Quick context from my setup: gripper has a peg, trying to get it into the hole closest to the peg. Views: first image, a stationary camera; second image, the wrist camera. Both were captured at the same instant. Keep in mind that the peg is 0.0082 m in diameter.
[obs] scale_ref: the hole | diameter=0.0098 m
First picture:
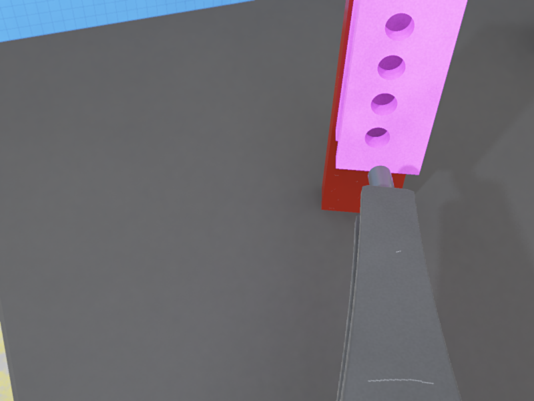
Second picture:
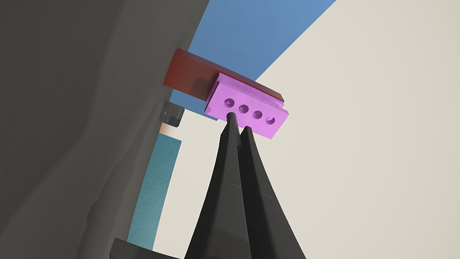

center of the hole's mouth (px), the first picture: (377, 137)
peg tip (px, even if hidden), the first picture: (379, 173)
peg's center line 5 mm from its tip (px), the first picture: (380, 181)
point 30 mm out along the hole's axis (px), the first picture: (382, 187)
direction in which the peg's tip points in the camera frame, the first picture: [0.04, -0.61, 0.79]
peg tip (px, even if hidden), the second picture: (231, 115)
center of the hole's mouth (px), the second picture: (229, 103)
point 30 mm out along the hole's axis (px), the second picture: (230, 120)
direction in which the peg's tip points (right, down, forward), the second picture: [-0.09, -0.63, 0.77]
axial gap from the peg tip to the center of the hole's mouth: 2.31 cm
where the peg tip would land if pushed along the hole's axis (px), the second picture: (229, 102)
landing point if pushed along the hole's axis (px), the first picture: (375, 136)
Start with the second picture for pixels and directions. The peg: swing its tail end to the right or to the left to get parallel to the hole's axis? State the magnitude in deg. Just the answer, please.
2° left
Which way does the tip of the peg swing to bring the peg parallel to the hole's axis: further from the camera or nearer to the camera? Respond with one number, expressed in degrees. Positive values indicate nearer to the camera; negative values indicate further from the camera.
-4
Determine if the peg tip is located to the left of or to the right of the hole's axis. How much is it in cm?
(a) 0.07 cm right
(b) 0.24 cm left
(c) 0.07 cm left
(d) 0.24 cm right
a
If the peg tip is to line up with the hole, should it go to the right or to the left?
left
